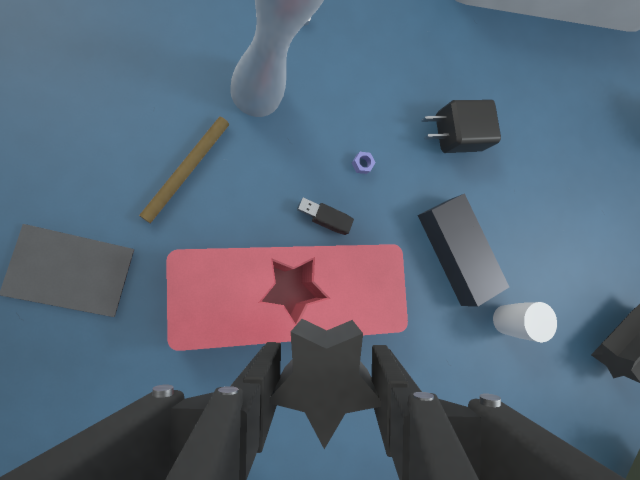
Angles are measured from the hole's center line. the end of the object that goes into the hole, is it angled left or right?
right
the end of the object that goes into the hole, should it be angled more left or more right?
left
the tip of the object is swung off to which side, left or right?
right
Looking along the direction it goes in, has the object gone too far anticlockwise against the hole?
No
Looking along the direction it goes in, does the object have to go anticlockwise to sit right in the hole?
Yes
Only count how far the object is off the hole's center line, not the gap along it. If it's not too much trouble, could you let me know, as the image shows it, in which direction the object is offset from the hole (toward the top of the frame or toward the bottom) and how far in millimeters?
Toward the bottom of the frame, 29.2 mm
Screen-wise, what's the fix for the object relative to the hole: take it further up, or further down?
Take it further up on the screen.
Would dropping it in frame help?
No
